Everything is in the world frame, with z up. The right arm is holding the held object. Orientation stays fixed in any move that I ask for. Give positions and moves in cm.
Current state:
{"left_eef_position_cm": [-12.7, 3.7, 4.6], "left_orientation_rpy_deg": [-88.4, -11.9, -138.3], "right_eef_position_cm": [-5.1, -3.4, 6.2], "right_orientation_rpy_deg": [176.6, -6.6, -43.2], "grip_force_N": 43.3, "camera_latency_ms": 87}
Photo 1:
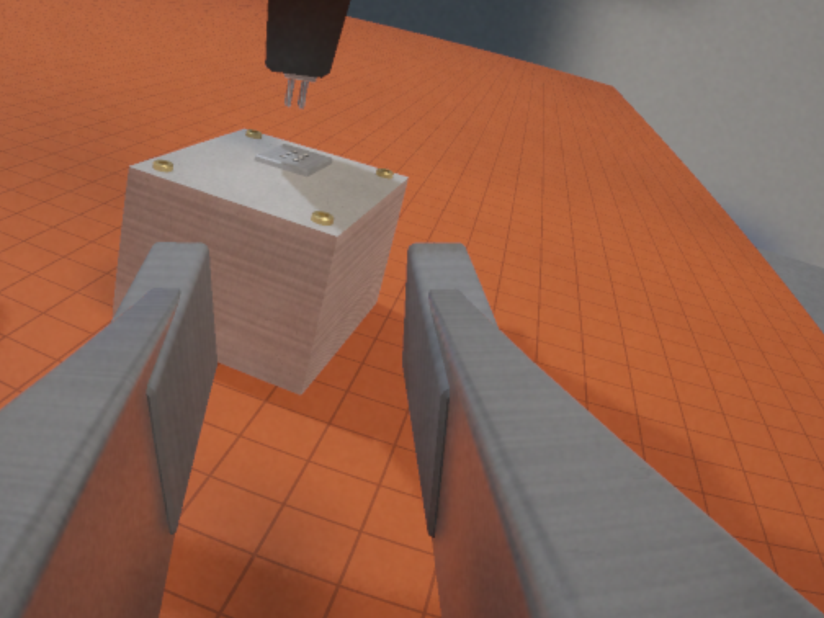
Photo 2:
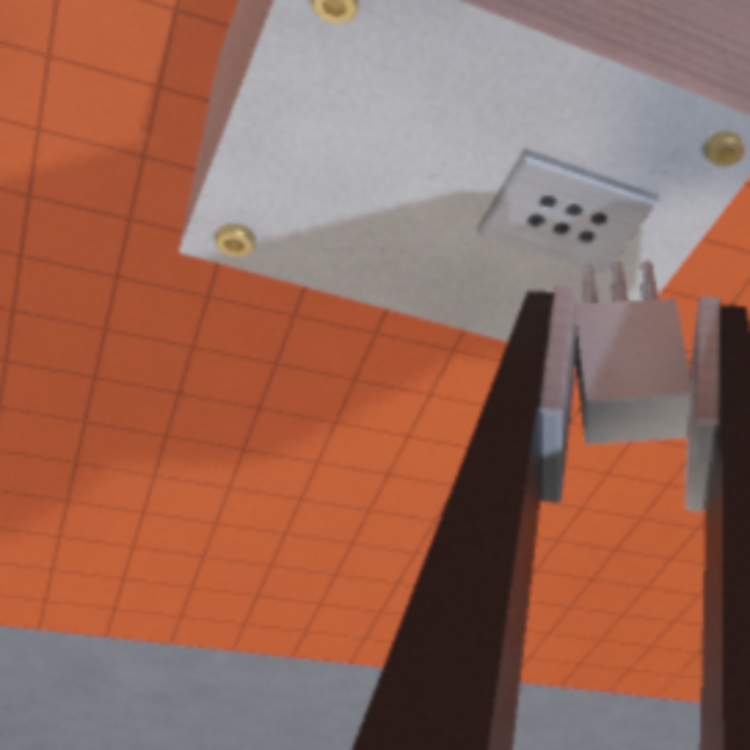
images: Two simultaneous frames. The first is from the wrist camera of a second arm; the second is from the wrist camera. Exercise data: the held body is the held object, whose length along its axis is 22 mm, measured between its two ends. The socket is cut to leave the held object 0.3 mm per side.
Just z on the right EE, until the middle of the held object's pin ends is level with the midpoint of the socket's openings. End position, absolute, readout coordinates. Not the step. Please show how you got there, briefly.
Now at [-5.1, -3.4, 6.2]
Move by [0.0, 0.0, -1.2]
x: -5.1 + 0.0 = -5.1
y: -3.4 + 0.0 = -3.4
z: 6.2 - 1.2 = 5.0
Final answer: [-5.1, -3.4, 5.0]
